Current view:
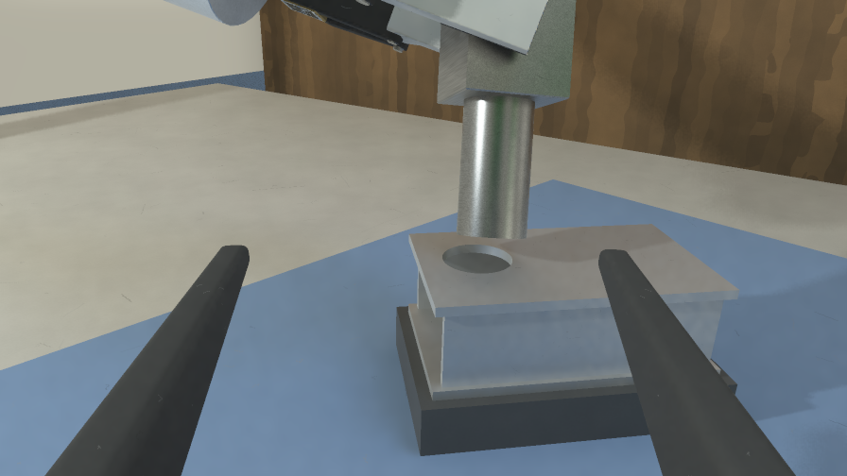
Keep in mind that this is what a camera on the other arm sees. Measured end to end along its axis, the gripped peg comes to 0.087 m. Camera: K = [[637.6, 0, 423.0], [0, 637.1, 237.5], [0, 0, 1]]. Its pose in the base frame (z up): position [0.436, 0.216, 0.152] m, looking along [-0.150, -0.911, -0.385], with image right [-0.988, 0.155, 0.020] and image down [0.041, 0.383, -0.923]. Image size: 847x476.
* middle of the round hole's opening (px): (477, 258)
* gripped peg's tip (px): (491, 235)
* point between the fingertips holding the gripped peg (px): (534, 39)
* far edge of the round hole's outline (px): (478, 244)
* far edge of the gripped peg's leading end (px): (491, 234)
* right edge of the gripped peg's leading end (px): (526, 237)
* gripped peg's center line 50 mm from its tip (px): (499, 97)
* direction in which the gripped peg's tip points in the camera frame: [-0.05, 1.00, 0.06]
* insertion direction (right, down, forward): [-0.02, 0.92, 0.38]
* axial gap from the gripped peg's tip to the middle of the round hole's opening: 9 mm
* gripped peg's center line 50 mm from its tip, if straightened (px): (500, 97)
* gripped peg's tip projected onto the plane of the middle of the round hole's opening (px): (489, 259)
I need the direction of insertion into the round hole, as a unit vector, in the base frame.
[0.00, 0.00, -1.00]
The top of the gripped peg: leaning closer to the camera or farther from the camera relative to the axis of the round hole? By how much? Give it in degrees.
farther, 19°
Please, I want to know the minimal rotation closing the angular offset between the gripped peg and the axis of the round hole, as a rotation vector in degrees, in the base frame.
[-18, 5, 0]
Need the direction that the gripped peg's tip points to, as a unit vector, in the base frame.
[0.08, 0.31, -0.95]
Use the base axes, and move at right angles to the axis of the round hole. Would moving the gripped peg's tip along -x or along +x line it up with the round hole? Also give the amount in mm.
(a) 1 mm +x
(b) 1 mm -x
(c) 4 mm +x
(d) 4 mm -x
c
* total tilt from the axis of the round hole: 19°
